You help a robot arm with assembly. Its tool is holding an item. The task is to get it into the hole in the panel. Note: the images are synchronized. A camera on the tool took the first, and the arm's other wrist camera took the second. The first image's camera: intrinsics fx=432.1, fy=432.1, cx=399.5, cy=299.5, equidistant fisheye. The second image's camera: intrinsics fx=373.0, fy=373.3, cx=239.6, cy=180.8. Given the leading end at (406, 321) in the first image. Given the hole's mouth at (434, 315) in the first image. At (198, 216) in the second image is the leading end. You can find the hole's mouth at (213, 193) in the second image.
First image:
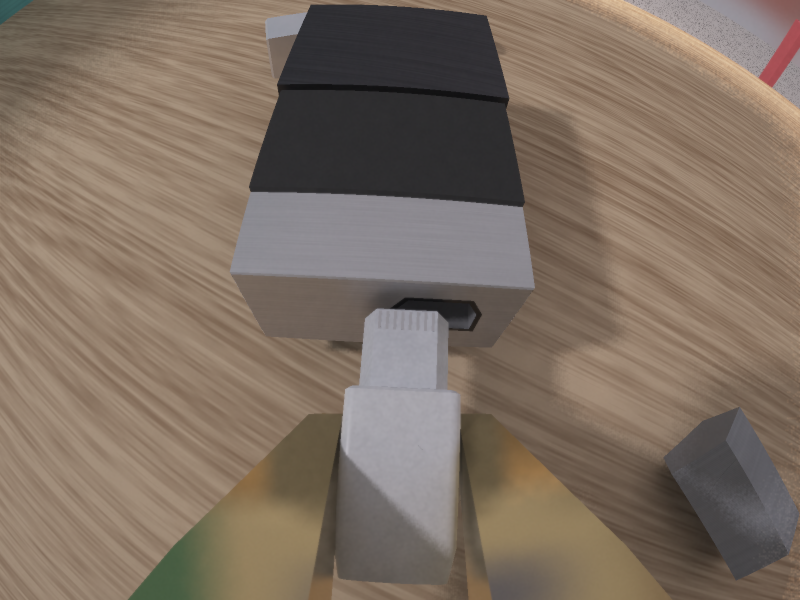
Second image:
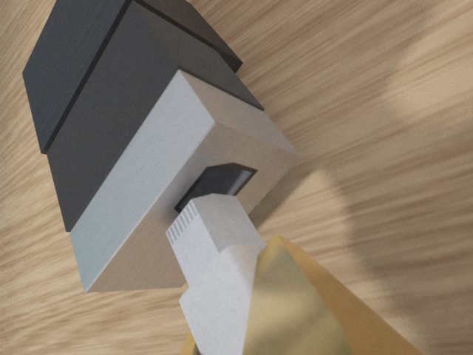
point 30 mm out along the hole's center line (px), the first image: (434, 469)
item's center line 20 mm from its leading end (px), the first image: (401, 425)
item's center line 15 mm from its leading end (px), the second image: (226, 272)
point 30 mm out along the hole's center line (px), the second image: (280, 309)
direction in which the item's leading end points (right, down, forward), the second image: [-0.45, -0.71, 0.54]
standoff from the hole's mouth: 0.2 cm
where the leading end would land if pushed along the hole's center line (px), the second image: (194, 208)
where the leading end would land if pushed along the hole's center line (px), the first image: (406, 310)

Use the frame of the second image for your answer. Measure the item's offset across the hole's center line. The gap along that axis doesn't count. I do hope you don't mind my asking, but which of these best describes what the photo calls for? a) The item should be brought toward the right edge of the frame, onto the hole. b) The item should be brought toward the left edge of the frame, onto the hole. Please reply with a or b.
a

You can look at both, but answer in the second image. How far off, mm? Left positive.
6 mm

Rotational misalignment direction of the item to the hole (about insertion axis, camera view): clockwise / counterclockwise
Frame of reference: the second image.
counterclockwise

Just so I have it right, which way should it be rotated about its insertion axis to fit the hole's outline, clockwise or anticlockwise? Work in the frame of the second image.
Clockwise

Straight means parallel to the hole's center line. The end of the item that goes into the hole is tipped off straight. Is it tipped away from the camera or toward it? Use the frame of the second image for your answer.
toward

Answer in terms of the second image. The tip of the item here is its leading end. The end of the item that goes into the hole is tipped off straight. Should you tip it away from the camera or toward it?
away

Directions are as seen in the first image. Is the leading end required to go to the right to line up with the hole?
yes

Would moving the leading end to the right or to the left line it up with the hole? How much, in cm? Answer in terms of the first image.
0.5 cm right

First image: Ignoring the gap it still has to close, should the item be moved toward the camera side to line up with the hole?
No

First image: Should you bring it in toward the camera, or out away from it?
Out away from it
